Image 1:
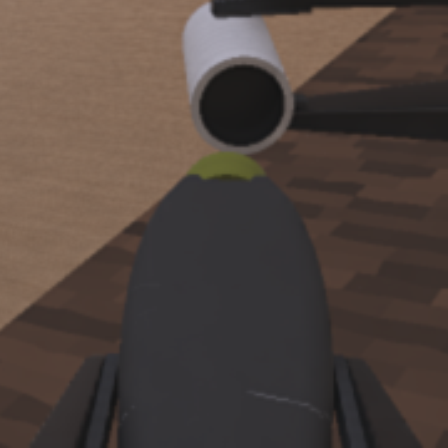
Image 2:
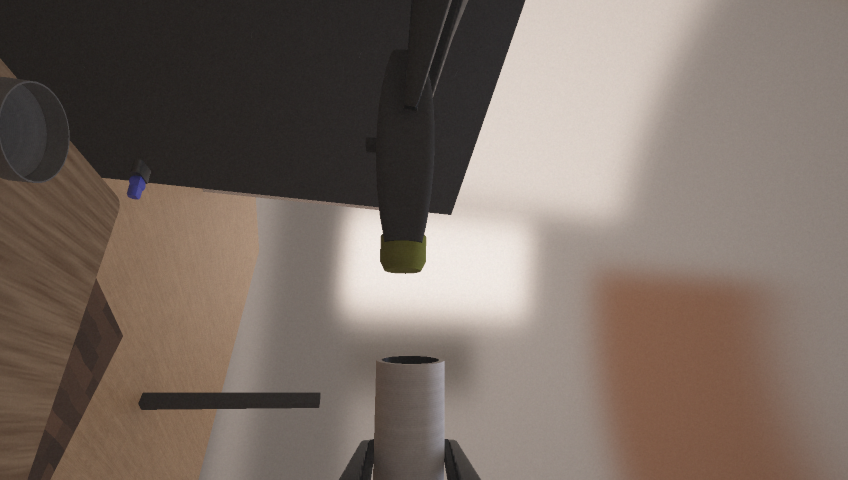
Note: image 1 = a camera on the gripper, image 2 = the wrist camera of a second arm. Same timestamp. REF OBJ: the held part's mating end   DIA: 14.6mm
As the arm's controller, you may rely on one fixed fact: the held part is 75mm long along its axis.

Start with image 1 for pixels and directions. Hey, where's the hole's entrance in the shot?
[242, 105]
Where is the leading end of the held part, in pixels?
[225, 185]
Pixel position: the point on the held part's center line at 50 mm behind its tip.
[225, 391]
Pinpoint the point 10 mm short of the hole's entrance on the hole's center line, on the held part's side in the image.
[248, 127]
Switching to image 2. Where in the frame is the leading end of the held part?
[402, 270]
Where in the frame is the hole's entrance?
[410, 359]
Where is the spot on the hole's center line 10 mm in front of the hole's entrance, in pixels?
[410, 324]
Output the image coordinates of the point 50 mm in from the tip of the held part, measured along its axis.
[406, 127]
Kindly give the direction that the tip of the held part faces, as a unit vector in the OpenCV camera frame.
[-0.01, 0.97, -0.24]
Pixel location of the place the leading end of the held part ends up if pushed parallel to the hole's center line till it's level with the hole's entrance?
[401, 357]
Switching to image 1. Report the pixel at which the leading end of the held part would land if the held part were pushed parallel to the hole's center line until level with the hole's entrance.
[214, 119]
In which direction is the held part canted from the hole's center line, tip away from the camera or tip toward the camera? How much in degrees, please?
Away, 1°
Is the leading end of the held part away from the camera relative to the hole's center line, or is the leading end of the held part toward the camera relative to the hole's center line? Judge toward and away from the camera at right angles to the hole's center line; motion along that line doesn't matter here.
Away
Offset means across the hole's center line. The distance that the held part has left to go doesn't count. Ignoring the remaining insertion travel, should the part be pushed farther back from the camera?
No.
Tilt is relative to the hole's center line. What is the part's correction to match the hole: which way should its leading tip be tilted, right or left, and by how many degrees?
Left, 5 degrees
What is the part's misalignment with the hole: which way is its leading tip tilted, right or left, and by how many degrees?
Right, 5 degrees
